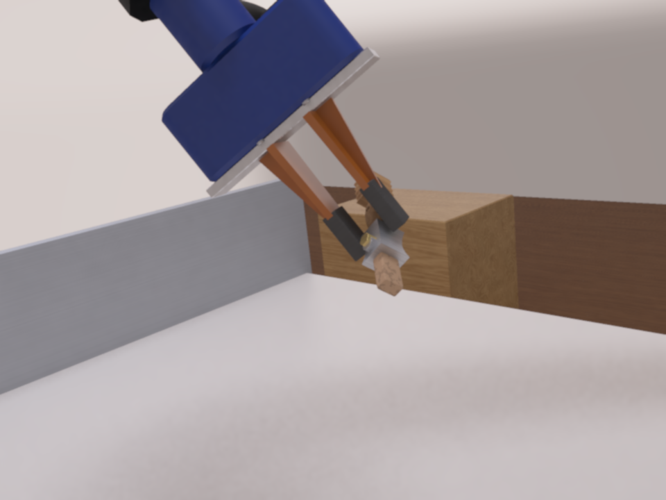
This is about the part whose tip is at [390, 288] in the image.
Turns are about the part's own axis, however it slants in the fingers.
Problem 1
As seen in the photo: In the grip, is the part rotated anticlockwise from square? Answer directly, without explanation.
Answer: Yes

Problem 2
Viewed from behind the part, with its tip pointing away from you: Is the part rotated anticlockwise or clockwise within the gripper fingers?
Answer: Clockwise
